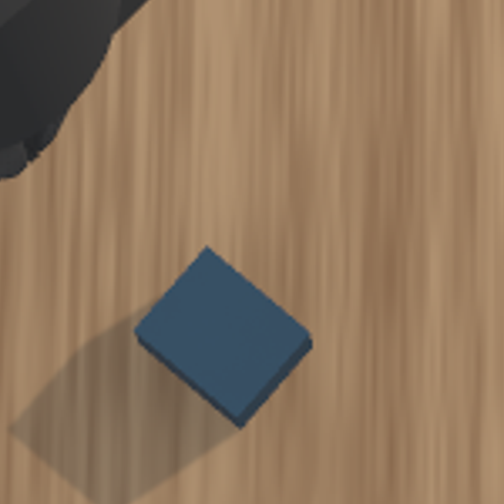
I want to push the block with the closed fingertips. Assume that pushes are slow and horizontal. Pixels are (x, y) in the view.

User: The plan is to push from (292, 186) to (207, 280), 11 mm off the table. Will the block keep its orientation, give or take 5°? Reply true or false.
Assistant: false
